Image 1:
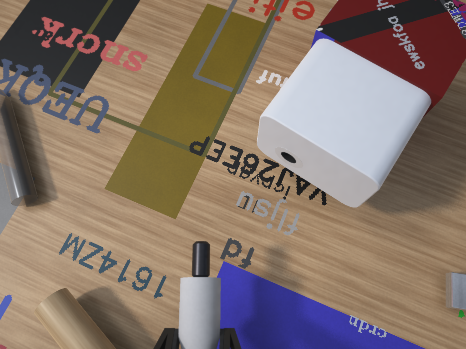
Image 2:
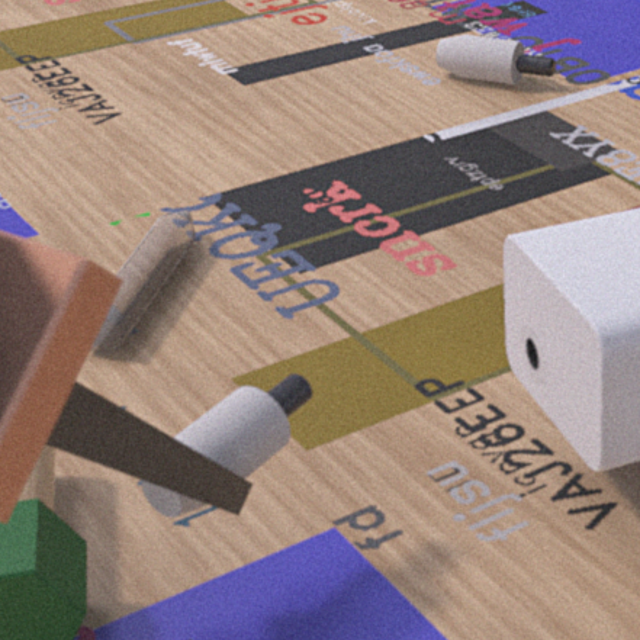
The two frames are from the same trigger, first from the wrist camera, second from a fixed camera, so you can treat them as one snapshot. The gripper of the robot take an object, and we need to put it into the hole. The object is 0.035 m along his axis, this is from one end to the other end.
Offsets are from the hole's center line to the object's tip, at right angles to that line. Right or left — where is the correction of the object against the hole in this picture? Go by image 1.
Right
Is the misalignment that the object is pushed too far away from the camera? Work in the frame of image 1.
Yes
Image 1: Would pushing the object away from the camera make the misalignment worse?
Yes
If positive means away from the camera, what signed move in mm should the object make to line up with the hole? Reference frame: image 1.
-1.0 mm
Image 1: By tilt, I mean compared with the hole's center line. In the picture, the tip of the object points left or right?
left
